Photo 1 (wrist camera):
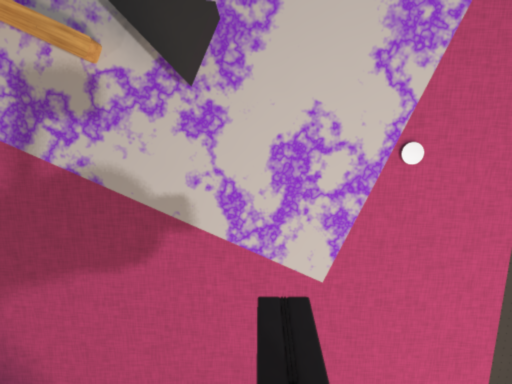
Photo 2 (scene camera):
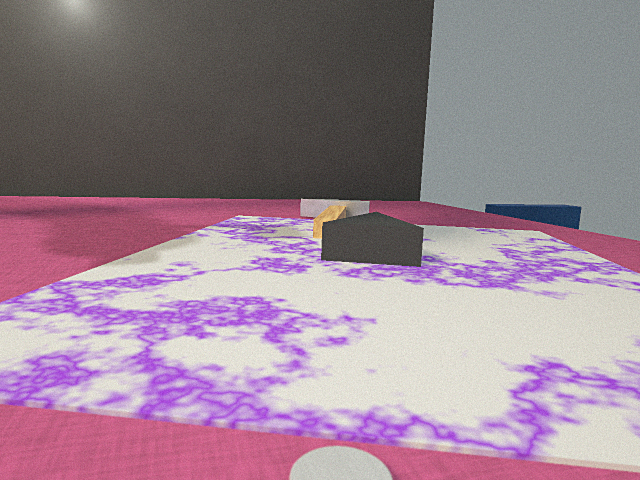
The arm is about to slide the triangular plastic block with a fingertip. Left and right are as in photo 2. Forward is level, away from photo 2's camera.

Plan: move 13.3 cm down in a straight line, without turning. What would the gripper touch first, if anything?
Nothing
